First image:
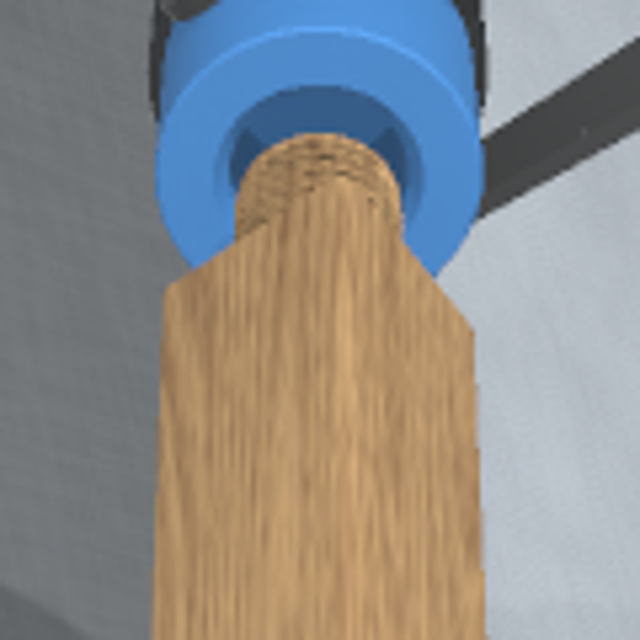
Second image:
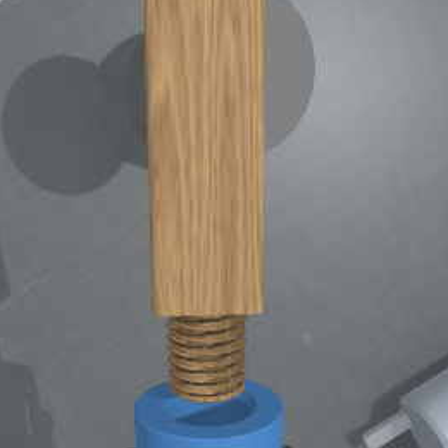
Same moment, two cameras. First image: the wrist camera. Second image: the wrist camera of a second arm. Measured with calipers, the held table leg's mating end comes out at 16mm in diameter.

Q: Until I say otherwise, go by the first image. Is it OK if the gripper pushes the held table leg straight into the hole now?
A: Yes. It's lined up and straight, so guide it straight in.
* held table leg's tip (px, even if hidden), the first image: [318, 205]
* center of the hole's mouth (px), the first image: [318, 181]
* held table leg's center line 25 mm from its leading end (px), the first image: [319, 353]
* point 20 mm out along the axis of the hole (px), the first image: [319, 295]
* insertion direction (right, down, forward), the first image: [0.01, -0.68, 0.73]
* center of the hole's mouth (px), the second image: [208, 404]
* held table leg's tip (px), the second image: [207, 387]
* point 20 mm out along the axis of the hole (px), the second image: [207, 311]
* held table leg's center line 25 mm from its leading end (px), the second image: [205, 266]
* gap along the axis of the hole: 3.7 mm
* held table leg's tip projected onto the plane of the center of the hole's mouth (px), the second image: [207, 404]
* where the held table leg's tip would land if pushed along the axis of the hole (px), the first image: [318, 185]
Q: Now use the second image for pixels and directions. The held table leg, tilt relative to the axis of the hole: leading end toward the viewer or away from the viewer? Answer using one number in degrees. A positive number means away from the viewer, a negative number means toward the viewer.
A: 0
